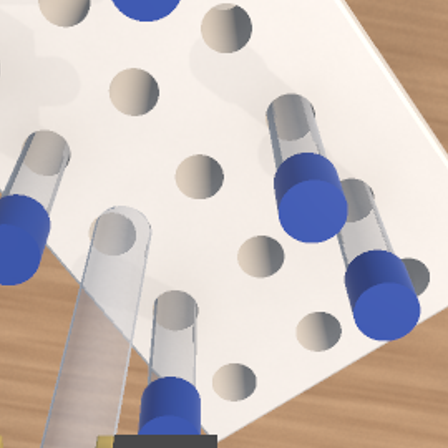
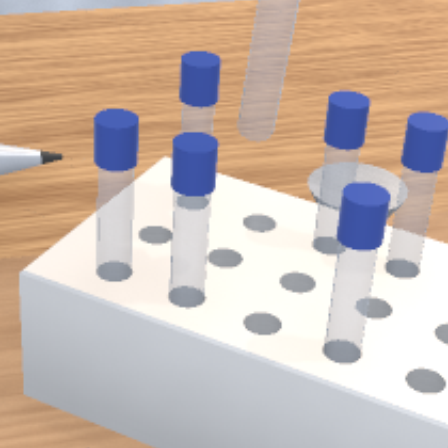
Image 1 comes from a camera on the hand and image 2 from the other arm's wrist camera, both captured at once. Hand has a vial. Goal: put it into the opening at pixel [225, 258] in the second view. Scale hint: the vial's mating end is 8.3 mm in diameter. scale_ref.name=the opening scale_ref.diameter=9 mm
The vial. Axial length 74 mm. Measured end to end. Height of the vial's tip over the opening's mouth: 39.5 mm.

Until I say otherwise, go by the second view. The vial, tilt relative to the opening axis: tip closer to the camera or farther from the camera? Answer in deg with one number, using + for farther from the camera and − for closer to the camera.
15
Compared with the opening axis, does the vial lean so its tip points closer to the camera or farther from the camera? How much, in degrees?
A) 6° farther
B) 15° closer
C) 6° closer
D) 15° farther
D
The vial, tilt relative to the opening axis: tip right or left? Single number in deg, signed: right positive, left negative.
-4
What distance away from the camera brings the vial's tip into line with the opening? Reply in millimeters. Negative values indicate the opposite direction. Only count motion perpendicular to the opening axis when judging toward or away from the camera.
6
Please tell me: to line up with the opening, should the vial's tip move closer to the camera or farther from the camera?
Farther
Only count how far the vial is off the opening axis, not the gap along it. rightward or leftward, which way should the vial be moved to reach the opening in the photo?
leftward
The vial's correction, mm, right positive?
-5 mm
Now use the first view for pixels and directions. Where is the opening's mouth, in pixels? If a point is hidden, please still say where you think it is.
(134, 92)
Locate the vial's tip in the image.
(124, 225)
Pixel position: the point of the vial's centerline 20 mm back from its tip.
(103, 324)
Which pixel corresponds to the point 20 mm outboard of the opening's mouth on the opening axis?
(126, 130)
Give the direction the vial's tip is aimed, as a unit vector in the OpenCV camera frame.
[0.08, -0.59, 0.80]
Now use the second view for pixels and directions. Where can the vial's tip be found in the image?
(255, 130)
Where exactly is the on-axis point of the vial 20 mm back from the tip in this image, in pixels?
(267, 61)
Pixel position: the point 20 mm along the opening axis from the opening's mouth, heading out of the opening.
(230, 189)
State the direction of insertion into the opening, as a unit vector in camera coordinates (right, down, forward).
[-0.07, 0.82, 0.57]
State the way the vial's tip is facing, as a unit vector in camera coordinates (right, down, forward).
[-0.13, 0.64, 0.76]
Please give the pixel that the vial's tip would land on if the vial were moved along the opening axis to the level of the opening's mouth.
(242, 273)
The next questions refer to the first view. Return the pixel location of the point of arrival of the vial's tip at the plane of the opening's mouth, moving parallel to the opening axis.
(139, 133)
